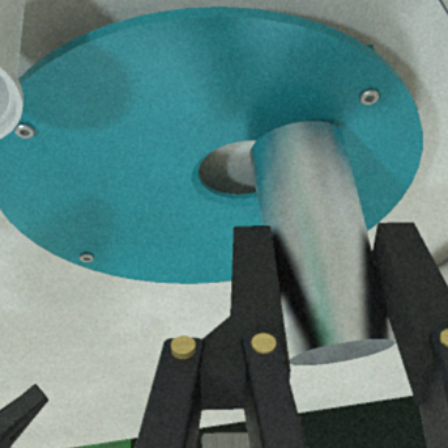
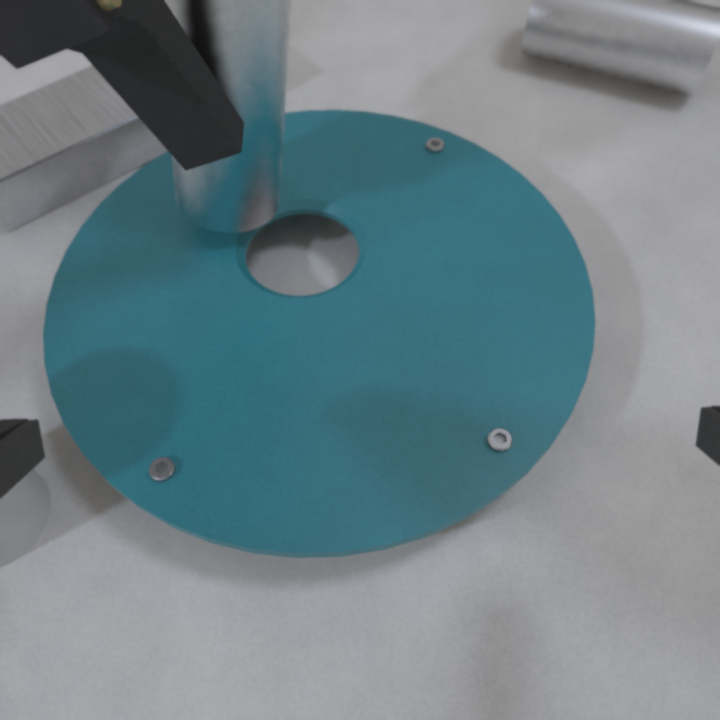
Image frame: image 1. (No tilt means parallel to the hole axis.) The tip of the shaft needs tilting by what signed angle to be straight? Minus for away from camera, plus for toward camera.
-10°

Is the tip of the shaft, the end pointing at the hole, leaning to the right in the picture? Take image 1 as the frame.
No

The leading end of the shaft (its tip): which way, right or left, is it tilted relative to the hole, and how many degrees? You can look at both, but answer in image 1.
Left, 3°

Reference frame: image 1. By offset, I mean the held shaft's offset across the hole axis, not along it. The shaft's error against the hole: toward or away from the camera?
Toward

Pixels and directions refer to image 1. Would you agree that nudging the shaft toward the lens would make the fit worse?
Yes

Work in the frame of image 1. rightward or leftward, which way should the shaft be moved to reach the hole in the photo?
leftward

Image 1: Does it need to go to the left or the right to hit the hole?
left

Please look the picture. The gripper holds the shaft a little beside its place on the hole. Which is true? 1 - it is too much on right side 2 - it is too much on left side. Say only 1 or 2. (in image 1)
1
